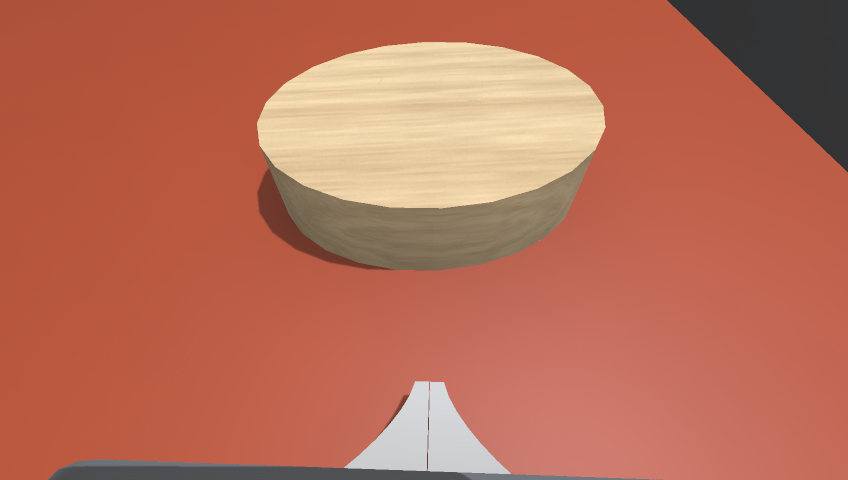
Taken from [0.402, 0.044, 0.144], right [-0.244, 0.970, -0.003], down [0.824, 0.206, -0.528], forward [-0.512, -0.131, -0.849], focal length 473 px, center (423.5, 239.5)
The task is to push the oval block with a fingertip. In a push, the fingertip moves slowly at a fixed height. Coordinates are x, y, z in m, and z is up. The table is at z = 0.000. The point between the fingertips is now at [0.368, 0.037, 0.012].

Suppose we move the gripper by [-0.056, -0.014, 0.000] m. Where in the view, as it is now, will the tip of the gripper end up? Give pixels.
[427, 216]

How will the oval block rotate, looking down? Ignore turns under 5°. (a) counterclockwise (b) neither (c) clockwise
b
